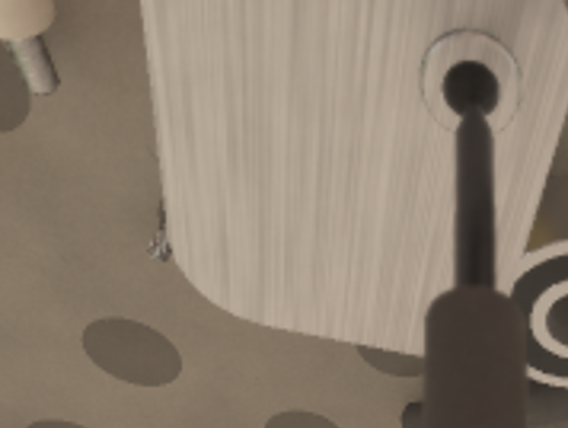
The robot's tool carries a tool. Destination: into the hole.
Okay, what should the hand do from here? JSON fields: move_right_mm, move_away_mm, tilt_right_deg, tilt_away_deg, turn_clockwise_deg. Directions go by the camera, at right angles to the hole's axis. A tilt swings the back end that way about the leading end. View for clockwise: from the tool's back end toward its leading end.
{"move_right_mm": -0.3, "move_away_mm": 0.6, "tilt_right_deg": 0, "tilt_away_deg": 0, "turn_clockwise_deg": 0}
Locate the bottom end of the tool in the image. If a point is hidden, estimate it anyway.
[473, 97]
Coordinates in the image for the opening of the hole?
[471, 90]
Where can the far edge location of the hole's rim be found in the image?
[471, 119]
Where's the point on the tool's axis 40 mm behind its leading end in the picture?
[475, 375]
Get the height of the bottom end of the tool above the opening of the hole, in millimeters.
2.0 mm
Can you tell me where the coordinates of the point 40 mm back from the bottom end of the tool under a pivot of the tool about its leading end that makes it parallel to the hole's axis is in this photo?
[474, 375]
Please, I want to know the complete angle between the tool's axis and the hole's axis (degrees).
0°
